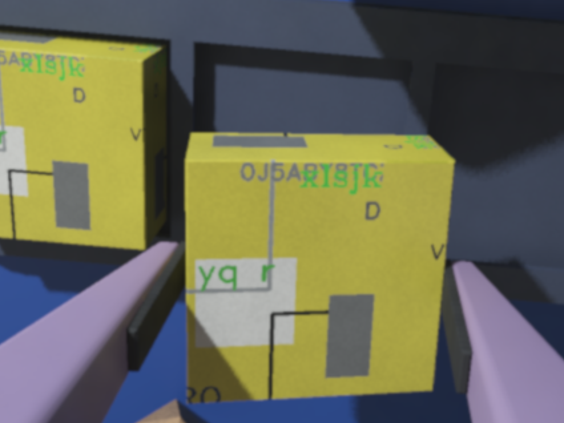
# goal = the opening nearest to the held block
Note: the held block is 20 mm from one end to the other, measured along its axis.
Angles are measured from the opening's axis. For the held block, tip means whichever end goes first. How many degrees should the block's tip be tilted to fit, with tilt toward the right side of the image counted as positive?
10°
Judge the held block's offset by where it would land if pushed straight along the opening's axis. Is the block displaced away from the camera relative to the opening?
Yes
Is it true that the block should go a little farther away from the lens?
No
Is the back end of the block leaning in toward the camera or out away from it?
toward
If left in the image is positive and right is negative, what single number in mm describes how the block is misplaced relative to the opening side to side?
-8.1 mm
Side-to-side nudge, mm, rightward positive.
-8.1 mm
